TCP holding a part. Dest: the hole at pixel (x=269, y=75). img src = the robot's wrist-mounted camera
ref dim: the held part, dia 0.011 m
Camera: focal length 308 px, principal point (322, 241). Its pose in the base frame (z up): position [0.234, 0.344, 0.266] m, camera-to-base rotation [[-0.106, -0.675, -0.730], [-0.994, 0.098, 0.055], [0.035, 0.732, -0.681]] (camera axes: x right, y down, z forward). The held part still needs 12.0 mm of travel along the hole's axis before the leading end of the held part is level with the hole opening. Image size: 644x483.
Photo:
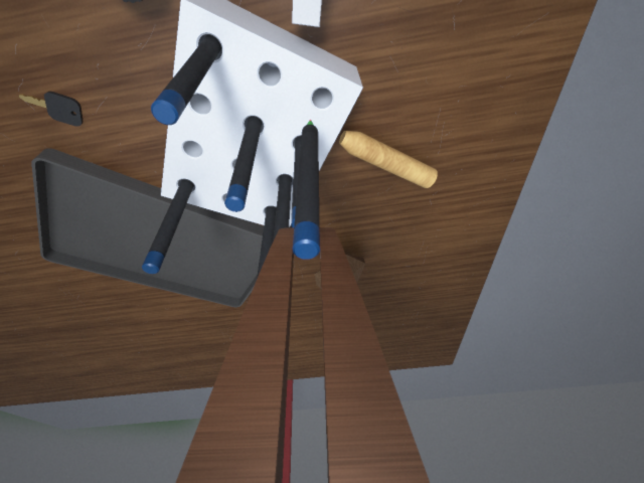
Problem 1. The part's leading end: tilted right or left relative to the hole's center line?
right
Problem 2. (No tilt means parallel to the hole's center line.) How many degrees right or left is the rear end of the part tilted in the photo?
2° left.
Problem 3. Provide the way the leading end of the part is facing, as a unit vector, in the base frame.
[-0.07, -0.01, -1.00]
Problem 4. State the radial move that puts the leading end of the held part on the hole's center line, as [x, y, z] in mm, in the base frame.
[28.5, 23.7, 0.0]
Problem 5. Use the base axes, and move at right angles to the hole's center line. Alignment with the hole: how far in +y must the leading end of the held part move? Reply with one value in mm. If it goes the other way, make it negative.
23.7
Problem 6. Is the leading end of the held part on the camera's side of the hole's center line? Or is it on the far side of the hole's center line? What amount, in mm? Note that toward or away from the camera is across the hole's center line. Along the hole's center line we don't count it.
21.3 mm to the far side
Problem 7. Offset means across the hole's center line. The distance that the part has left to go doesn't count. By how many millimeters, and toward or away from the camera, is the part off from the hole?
21.3 mm away from the camera.
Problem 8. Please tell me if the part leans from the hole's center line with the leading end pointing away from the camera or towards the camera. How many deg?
4° away
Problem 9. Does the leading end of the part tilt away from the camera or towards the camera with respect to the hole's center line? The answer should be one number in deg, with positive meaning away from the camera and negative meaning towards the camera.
4
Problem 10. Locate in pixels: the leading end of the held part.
(310, 120)
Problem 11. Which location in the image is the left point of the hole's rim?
(258, 73)
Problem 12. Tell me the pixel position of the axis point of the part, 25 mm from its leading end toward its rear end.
(309, 135)
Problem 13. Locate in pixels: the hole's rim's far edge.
(269, 86)
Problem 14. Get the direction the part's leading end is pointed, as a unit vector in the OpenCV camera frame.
[-0.01, -0.68, 0.73]
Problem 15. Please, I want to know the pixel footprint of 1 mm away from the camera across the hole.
1.6
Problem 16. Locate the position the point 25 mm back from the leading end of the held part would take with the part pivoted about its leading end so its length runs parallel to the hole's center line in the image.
(310, 137)
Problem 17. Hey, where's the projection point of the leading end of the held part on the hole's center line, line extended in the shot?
(268, 82)
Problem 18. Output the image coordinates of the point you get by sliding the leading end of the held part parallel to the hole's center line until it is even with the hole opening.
(310, 112)
